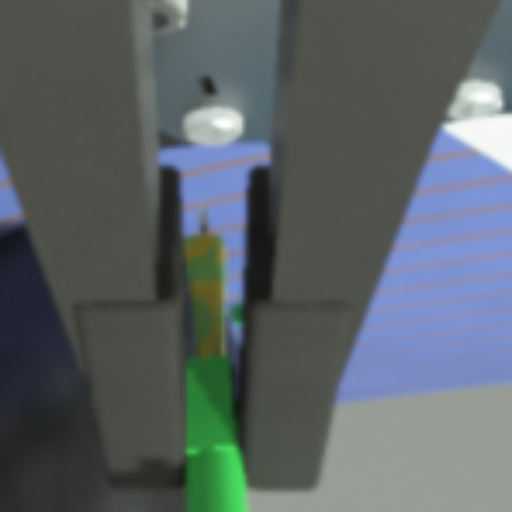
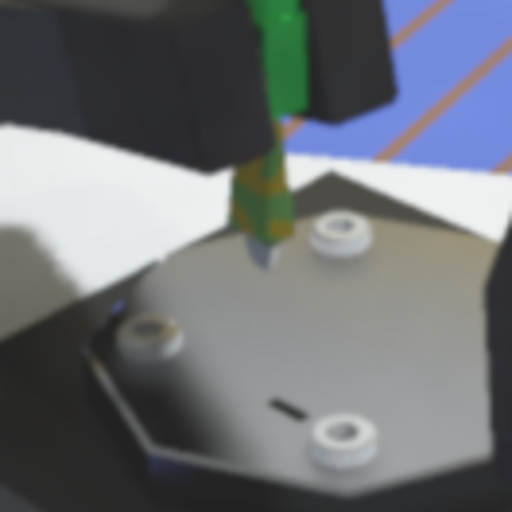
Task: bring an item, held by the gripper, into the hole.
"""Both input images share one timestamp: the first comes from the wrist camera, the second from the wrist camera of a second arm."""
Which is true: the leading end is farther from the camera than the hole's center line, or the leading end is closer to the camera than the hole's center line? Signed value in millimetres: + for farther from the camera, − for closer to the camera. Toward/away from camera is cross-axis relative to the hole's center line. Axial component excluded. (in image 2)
2.0
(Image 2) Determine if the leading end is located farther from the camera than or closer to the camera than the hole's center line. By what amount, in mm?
2.0 mm farther
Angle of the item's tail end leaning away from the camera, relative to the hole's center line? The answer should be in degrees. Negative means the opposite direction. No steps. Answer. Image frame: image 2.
-1
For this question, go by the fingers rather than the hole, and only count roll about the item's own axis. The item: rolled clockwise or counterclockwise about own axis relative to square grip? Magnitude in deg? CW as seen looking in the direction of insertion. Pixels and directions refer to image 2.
Can't tell exactly from this view: probably between 7 degrees clockwise and 26 degrees counterclockwise. I'd look again from closer, or from another side.
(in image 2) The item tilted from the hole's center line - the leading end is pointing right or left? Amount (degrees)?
0 degrees
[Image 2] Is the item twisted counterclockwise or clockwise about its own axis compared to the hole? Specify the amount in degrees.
Hard to tell from this view: probably between 34 degrees clockwise and 1 degree clockwise. I'd look again from closer, or from another side.
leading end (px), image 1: (203, 205)
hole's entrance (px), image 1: (207, 86)
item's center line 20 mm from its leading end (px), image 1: (211, 385)
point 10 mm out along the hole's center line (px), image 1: (211, 165)
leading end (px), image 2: (261, 266)
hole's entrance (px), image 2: (288, 409)
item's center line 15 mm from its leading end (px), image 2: (259, 129)
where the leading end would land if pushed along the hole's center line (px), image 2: (263, 399)
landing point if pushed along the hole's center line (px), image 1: (197, 75)
